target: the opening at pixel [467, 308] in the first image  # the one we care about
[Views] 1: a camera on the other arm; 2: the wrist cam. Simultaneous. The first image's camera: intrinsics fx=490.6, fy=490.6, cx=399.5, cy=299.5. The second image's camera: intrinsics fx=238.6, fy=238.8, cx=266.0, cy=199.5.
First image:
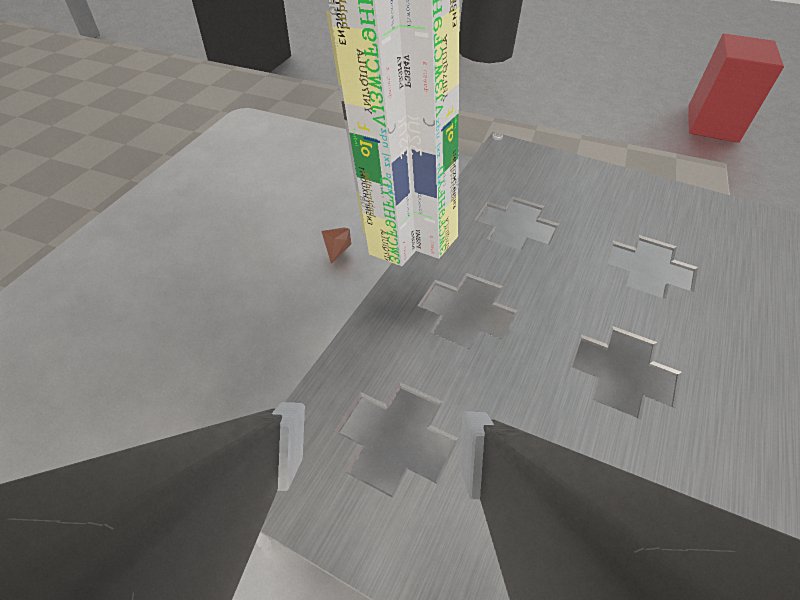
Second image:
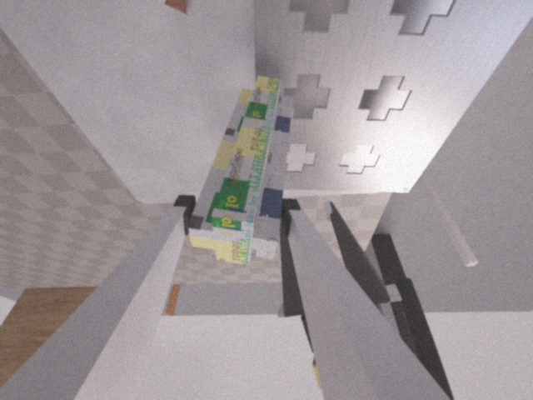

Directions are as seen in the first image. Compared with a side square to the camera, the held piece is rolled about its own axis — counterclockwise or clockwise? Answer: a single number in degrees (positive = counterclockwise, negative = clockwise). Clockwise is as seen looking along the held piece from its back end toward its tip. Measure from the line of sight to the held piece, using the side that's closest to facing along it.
-35
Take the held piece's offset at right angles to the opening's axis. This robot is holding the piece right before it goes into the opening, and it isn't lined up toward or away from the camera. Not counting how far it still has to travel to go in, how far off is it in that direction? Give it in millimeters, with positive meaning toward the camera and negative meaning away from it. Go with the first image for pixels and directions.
-19 mm
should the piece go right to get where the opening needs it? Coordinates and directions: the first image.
yes
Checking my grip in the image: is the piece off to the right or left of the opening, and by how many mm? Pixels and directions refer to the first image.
Left, 30 mm
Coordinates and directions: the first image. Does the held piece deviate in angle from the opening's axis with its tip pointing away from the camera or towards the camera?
Towards
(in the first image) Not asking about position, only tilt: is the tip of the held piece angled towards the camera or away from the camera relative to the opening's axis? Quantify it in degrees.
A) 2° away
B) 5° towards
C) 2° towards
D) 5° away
C
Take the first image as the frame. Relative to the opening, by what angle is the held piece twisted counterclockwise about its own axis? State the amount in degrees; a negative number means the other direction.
-5
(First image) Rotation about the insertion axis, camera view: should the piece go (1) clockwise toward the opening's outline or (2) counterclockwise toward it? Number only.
2
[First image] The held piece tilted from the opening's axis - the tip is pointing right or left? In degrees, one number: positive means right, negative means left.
+6
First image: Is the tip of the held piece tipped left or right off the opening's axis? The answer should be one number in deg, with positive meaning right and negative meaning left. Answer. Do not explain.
+6
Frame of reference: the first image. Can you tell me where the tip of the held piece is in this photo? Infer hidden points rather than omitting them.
(409, 234)
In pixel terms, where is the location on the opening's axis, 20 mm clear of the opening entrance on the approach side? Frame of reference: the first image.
(473, 278)
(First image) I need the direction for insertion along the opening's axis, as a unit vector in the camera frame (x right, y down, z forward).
[-0.02, 0.67, 0.75]
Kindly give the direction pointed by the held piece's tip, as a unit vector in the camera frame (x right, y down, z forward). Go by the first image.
[0.08, 0.70, 0.71]
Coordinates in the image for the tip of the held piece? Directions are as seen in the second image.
(266, 102)
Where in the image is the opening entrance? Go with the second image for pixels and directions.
(305, 98)
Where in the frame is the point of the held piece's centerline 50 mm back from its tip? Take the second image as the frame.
(257, 139)
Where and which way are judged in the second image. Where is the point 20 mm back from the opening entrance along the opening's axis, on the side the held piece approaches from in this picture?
(307, 110)
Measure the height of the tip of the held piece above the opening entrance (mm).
24 mm
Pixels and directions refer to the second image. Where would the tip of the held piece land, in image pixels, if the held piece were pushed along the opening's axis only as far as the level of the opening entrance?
(267, 88)
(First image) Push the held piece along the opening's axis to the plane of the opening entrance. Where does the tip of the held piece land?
(408, 272)
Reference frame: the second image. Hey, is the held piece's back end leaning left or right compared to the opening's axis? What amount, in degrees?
Left, 6°
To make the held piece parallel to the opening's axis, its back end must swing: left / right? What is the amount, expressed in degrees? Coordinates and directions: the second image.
Right, 6°
